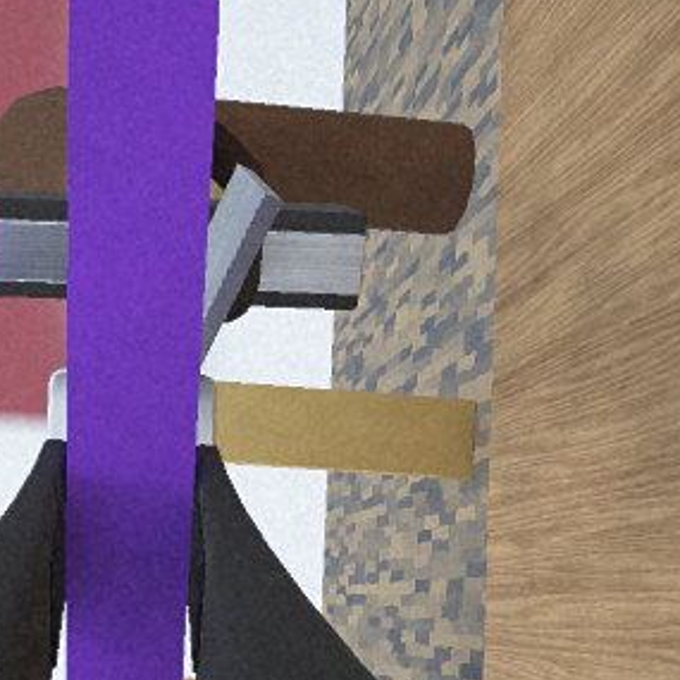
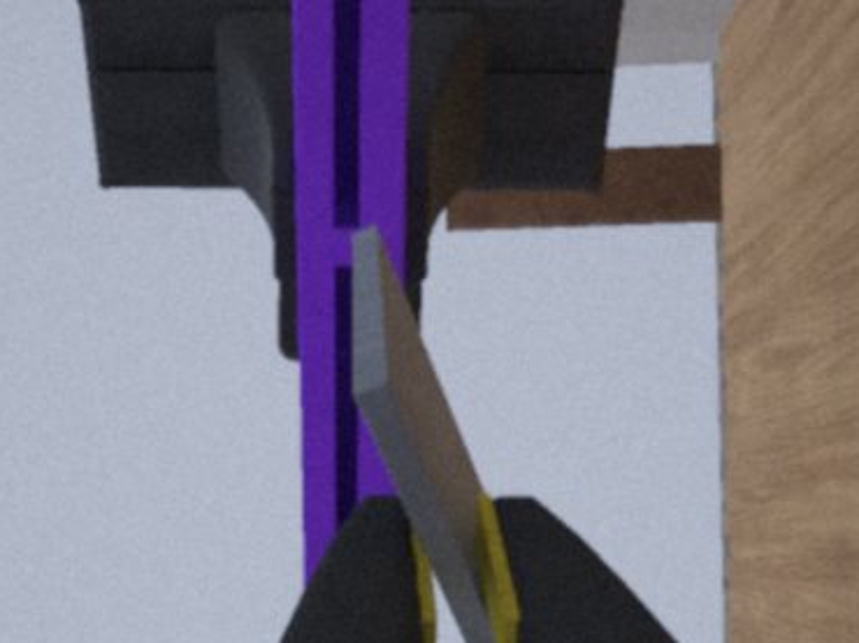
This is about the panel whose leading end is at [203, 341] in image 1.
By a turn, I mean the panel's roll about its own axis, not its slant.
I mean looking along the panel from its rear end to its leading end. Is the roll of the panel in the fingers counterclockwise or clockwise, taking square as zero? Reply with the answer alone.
counterclockwise
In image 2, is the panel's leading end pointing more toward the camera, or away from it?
away
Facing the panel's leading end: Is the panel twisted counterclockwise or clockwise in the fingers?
clockwise
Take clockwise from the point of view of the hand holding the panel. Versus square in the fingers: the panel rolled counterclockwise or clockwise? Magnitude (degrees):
counterclockwise, 23°
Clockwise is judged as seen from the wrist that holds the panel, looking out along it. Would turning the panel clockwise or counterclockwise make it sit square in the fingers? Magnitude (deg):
clockwise, 23°
